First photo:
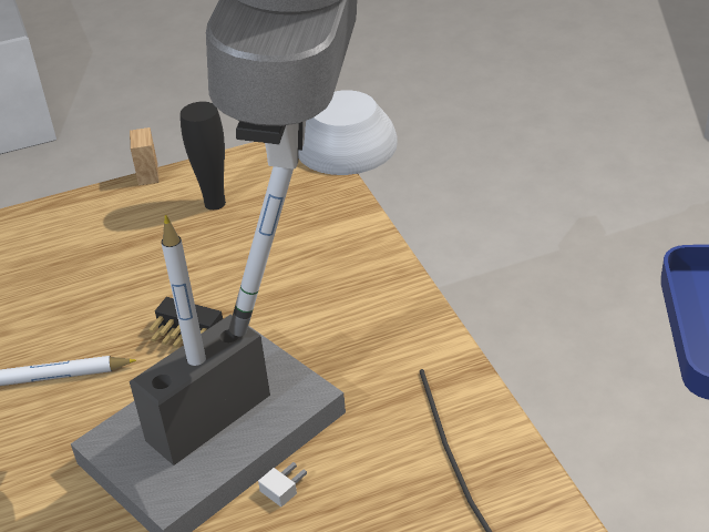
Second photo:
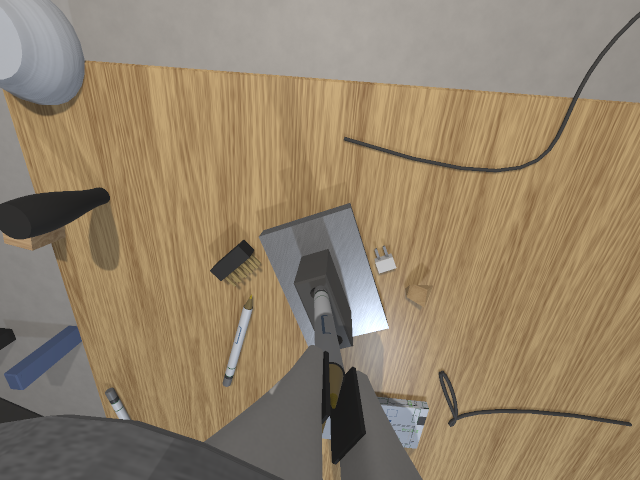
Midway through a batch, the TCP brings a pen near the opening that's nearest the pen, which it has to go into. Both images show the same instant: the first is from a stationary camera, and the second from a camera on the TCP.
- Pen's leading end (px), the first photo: (237, 331)
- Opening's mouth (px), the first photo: (229, 335)
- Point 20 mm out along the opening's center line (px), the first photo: (224, 309)
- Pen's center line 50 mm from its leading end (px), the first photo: (257, 260)
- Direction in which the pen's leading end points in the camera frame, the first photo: [-0.27, 0.77, 0.57]
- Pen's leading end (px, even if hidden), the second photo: (320, 291)
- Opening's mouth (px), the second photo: (317, 293)
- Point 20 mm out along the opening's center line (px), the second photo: (315, 308)
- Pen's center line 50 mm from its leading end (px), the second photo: (323, 312)
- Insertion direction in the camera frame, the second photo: [0.06, -0.38, 0.92]
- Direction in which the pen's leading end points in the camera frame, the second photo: [-0.03, -0.07, 1.00]
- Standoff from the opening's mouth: 4 mm
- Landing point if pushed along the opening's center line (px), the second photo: (321, 288)
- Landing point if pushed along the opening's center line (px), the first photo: (238, 336)

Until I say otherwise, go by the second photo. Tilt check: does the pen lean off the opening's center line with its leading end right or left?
Left

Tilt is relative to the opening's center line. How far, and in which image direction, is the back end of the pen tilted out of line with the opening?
3° to the right

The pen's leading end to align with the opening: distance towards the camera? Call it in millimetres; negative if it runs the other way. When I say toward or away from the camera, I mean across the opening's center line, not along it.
-4

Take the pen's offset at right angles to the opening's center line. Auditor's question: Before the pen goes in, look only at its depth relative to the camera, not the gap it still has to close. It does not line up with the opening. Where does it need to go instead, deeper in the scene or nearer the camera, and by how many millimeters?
Deeper in the scene, 4 mm

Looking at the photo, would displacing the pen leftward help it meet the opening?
Yes

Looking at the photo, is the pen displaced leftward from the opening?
No

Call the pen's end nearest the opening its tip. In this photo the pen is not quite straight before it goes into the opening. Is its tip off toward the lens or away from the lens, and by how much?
Away from the lens, 19°

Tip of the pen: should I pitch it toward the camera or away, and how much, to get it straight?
Toward, 19°

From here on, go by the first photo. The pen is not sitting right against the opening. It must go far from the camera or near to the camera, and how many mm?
Far from the camera, by 2 mm.

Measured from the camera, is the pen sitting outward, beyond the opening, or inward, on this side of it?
Inward
